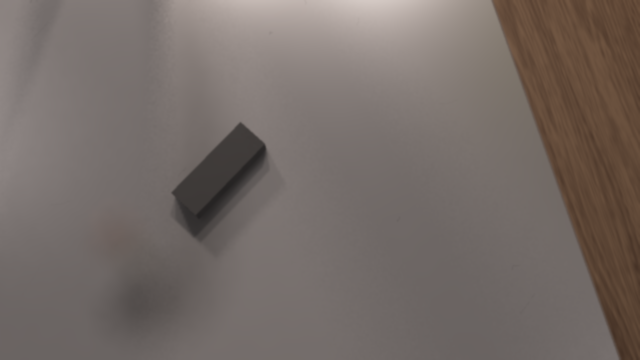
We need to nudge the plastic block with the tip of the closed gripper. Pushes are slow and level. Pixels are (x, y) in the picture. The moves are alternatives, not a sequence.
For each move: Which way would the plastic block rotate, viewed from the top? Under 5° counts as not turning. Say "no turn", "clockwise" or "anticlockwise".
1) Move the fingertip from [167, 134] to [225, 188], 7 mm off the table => anticlockwise
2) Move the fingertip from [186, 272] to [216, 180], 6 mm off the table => clockwise
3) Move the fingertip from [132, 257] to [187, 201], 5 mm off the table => no turn
